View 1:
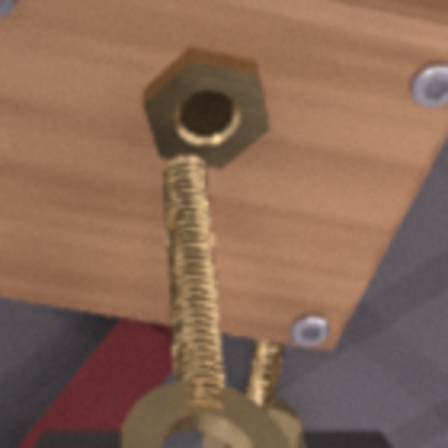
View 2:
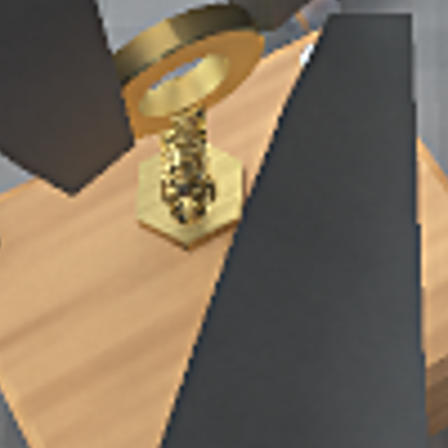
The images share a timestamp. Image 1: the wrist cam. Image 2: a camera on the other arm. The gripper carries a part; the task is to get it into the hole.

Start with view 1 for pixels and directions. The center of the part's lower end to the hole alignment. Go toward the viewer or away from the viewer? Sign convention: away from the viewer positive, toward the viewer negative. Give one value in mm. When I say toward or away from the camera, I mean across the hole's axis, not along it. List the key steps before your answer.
View 1: leading end at (184, 169), hole at (207, 117)
View 2: leading end at (188, 206), hole at (189, 189)
Let g be the gap along the axis, d the offset away from view 1's camera, and s the offset to the right in view 1
s ≈ -2.9 mm
In view 1 it looks 5.2 mm out along the axis: 0.6 g + 0.8 d + 0.01 s = 5.2
In view 2 it looks -2.0 mm out along the axis: 0.44 g - 0.75 d + 0.5 s = -2.0
Solving: g = 4.3 mm, d = 3.3 mm
Final answer: -3.3
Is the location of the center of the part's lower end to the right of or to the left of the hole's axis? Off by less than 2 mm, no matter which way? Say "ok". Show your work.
Leading end at (184, 169), hole at (207, 117)
Gap along the axis ≈ 4.4 mm
Pushed straight in, it lands at (182, 144)
Its miss has a component of 26.5 px to the left
Scale that way ≈ 9.03 px/mm
Offset = 26.5 / 9.03 = 2.9 mm
Final answer: left
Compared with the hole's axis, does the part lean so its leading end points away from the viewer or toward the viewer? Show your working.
If it were straight, the part would be seen about 39° from end-on
It's seen about 46° from end-on
Its back end leans 46 - 39 = 7° away from the viewer, so its leading end points toward the viewer
Final answer: toward
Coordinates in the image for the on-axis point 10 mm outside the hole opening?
(212, 176)
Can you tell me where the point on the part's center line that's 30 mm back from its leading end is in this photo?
(200, 395)
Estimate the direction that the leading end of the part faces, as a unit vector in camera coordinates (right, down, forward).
[-0.02, -0.88, 0.47]
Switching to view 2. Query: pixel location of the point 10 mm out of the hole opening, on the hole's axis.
(178, 153)
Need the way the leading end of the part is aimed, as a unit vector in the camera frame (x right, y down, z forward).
[-0.10, 0.37, 0.92]
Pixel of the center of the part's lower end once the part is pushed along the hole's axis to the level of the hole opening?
(193, 221)
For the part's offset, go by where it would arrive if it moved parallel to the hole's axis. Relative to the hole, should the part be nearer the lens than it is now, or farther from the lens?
Farther
